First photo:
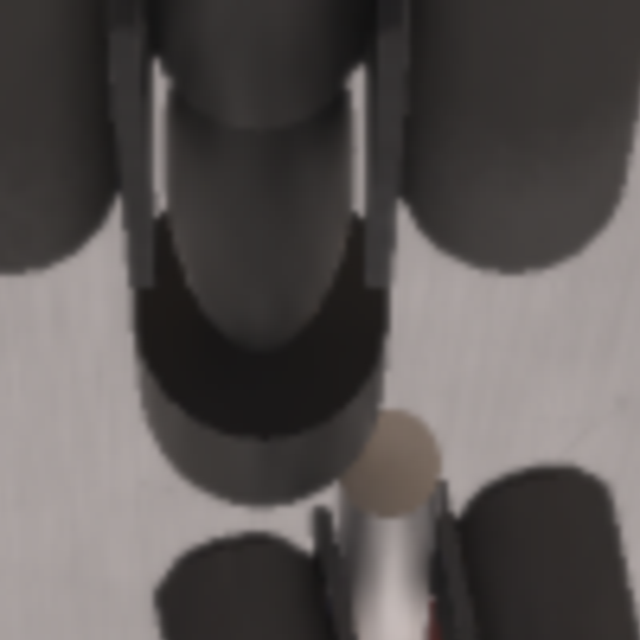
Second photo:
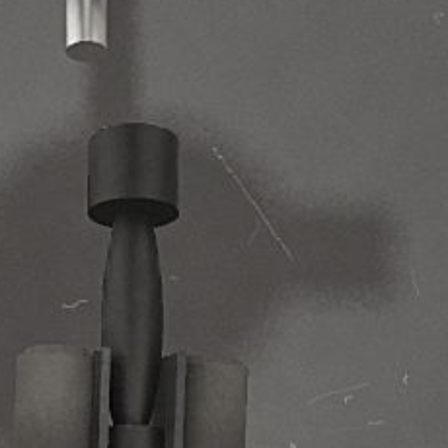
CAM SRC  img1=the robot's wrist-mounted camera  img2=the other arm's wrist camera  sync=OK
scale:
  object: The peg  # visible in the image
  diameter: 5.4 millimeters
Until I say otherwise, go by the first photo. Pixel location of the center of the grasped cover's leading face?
(261, 381)
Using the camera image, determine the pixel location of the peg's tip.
(388, 463)
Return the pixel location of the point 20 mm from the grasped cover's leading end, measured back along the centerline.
(259, 207)
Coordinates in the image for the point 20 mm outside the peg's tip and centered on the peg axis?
(395, 315)
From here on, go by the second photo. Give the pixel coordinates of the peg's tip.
(86, 51)
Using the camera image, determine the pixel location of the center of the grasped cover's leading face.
(134, 141)
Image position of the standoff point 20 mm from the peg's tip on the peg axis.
(87, 202)
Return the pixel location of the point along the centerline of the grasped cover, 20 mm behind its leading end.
(132, 292)
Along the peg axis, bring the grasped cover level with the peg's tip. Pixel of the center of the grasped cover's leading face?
(133, 57)
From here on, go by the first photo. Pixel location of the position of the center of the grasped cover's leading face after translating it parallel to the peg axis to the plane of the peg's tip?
(266, 461)
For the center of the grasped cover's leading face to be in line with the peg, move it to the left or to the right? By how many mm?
right, 6.3 mm
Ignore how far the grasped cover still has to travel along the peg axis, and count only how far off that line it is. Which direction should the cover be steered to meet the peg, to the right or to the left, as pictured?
It should be steered to the right.
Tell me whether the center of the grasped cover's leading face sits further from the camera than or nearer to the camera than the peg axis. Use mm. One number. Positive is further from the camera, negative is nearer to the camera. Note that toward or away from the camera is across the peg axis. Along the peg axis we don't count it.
0.1
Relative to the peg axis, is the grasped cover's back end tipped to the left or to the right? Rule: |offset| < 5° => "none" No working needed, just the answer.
none
